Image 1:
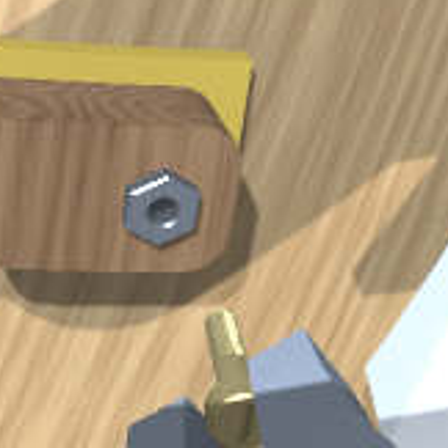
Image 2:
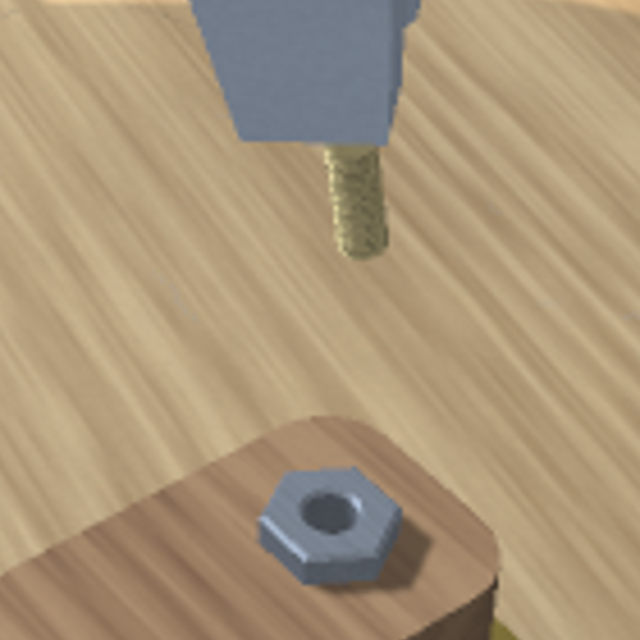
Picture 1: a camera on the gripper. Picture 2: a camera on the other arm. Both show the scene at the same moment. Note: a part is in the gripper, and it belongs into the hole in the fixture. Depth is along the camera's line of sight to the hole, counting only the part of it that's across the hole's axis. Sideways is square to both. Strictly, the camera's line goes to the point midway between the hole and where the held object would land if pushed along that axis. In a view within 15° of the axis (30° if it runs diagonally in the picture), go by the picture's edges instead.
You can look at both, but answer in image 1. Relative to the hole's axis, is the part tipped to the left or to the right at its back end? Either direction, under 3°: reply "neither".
Left
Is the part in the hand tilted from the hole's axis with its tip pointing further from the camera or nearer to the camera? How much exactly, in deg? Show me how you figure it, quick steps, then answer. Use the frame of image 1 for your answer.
If it were straight, the part would be seen about 39° from end-on
It's seen about 32° from end-on
Its back end leans 39 - 32 = 7° nearer to the camera, so its tip points further from the camera
=> Further, 7°
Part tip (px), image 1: [220, 321]
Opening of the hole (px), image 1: [163, 212]
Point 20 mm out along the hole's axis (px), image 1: [194, 286]
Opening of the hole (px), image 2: [331, 510]
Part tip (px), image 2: [363, 244]
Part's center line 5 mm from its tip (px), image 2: [357, 195]
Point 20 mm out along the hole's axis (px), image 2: [344, 329]
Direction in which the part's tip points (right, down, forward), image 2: [0.16, 0.76, 0.63]
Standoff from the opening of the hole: 28.0 mm
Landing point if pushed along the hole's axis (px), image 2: [343, 504]
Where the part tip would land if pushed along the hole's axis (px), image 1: [172, 213]
